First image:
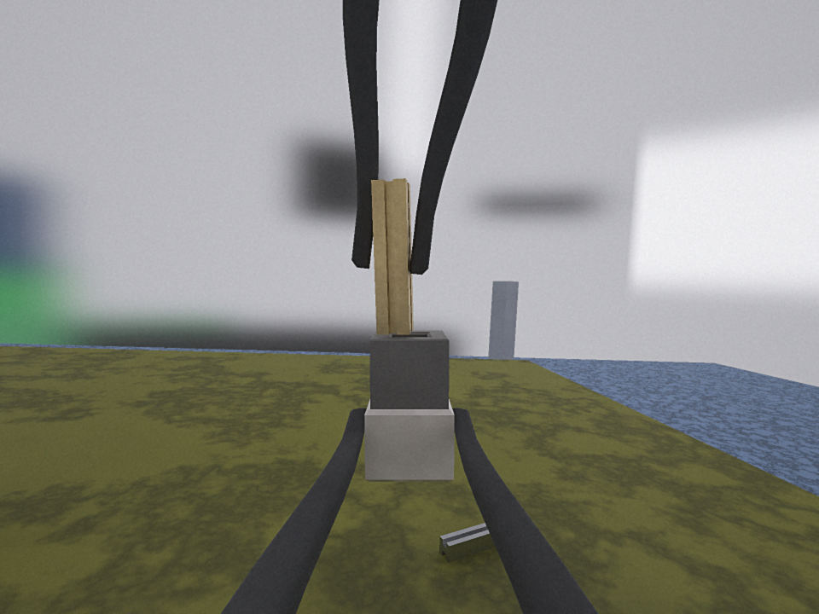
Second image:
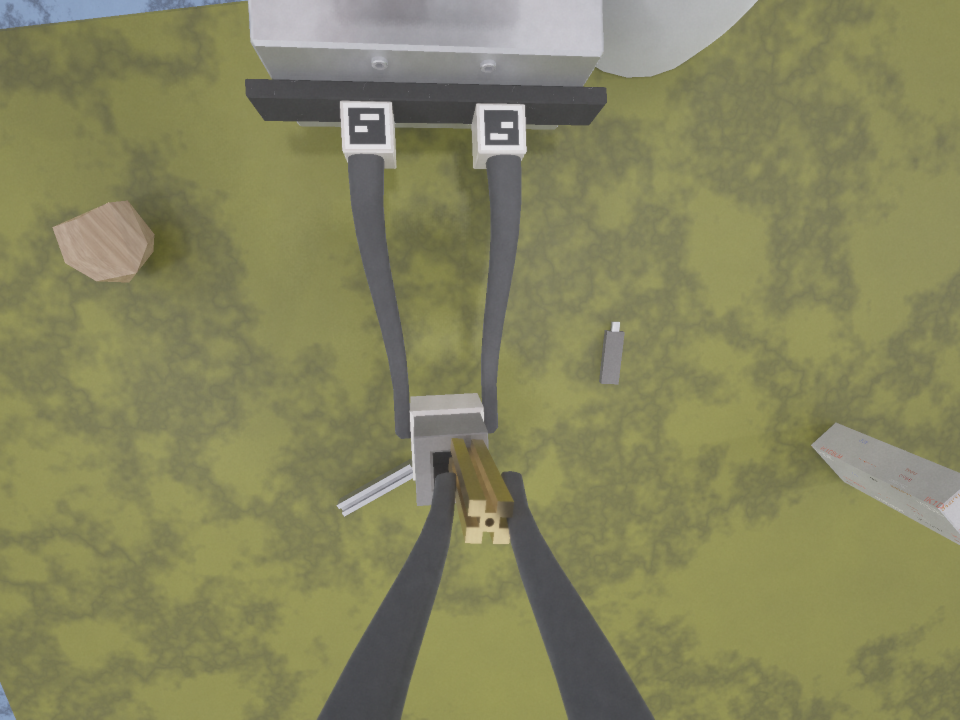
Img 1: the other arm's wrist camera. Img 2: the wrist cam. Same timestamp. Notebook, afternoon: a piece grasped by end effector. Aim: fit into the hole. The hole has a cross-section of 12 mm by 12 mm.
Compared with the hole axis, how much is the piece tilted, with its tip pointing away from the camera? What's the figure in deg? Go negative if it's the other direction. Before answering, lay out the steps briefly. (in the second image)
If it were straight, the piece would be seen about 23° from end-on
It's seen about 20° from end-on
Its back end leans 23 - 20 = 3° towards the camera, so its tip points away from the camera
Answer: 3
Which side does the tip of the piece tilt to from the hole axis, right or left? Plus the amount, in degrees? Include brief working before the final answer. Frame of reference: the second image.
Tip at (465, 454)
30 mm back along its center line: (479, 493)
If it were straight, that would be at (476, 500)
The difference has a component of 3.9 px right
At about 3.97 px/mm, that's 3.9 / 3.97 = 1.0 mm
Its back end leans asin(1.0 / 30) = 2° that way, so its tip points left
Answer: left, 2°
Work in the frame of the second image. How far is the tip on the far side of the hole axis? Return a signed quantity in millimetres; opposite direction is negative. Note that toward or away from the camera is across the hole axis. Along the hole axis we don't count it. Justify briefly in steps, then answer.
The second image: tip at (465, 454), hole at (452, 469)
The first image: tip at (395, 331), hole at (409, 334)
Let g be the gap along the axis, d the offset away from the second image's camera, and s the offset to the right in the second image
s ≈ 5.1 mm
In the second image it looks -4.1 mm out along the axis: 0.42 g + 0.91 d - 0.04 s = -4.1
In the first image it looks 0.7 mm out along the axis: 0.99 g + 0.12 d - 0.02 s = 0.7
Solving: g = 1.4 mm, d = -4.9 mm
Answer: -4.9
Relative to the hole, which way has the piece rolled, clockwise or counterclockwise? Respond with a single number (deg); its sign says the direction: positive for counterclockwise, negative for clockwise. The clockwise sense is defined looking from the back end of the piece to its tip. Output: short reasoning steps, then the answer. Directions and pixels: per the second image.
Across its tip, its midline runs from (449, 453) to (481, 454)
Matched to the hole, that would run from (449, 455) to (481, 452)
So it's rolled about 8° clockwise
Answer: -8
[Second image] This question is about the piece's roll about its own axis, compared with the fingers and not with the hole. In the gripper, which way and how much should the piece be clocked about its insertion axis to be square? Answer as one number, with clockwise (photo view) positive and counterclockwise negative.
-7°
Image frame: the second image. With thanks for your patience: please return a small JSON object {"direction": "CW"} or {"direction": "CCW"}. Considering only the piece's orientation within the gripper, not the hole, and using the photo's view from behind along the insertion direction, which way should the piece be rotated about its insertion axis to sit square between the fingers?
{"direction": "CCW"}
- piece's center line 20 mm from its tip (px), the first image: (393, 267)
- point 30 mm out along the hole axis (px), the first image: (409, 241)
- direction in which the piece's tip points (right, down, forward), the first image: [0.02, 0.99, 0.11]
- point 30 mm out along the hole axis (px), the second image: (460, 518)
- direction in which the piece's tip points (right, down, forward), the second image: [-0.15, -0.14, 0.98]
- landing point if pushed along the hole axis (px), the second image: (465, 452)
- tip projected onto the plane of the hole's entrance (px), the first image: (395, 336)
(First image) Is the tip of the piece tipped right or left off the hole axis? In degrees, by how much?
right, 1°
